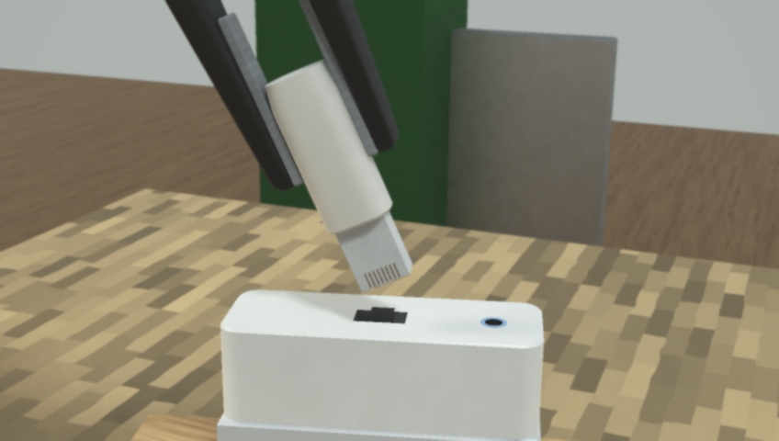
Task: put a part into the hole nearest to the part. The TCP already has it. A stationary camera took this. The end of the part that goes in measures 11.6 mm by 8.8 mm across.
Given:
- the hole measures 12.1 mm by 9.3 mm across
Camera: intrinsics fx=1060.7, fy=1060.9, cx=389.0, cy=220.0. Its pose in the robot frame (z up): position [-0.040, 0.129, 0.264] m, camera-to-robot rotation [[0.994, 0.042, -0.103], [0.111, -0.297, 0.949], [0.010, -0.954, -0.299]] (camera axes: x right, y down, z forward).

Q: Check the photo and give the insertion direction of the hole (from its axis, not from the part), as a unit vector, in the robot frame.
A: [0.00, 0.00, -1.00]
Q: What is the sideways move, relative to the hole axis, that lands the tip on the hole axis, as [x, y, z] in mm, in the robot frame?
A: [-2.3, 6.4, 0.0]
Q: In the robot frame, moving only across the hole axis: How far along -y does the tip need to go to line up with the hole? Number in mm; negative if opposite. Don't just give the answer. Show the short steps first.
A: Move right ≈ -1.6 mm, along [0.99, 0.11, 0.00]
Move farther from the camera ≈ 6.7 mm, along [-0.11, 0.99, 0.00]
y: -1.6 × 0.11 + 6.7 × 0.99 = 6.5 mm
Answer: -6.5
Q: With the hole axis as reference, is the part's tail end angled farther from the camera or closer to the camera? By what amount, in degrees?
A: Farther, 2°
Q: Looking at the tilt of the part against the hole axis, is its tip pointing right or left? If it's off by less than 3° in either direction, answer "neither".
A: Right
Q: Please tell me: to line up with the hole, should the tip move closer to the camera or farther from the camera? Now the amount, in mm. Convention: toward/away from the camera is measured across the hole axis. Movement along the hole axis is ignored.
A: Farther, 6.7 mm
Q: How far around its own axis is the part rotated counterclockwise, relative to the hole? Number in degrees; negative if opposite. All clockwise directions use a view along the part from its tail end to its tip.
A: 0
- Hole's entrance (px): (380, 316)
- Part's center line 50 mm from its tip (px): (294, 73)
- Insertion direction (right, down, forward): [-0.01, 0.95, 0.30]
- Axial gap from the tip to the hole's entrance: 11.9 mm
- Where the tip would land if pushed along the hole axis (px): (387, 327)
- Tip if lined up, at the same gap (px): (381, 268)
